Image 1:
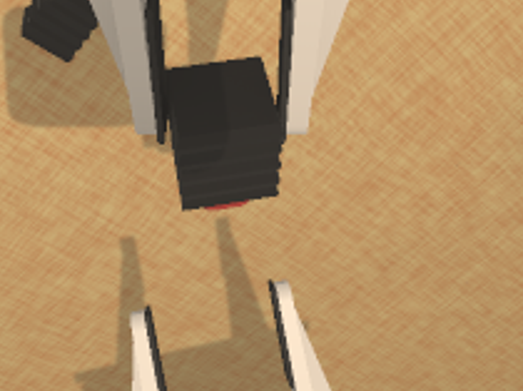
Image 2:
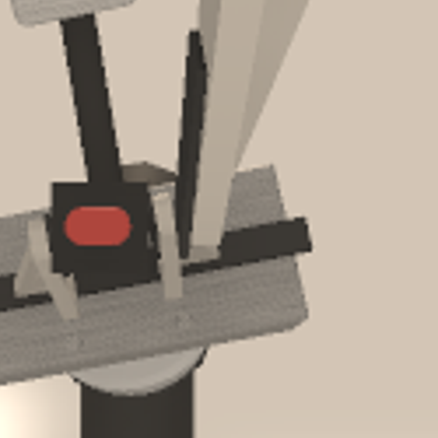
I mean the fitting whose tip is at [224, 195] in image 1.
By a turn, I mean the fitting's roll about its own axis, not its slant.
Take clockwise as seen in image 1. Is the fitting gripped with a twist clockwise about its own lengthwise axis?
no
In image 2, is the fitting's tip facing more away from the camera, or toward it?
toward
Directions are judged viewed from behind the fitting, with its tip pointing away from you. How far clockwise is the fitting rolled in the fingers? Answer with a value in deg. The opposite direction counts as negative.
-11
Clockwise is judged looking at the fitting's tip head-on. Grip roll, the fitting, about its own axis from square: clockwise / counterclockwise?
clockwise
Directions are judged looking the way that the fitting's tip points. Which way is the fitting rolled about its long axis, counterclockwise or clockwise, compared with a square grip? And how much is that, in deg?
counterclockwise, 11°
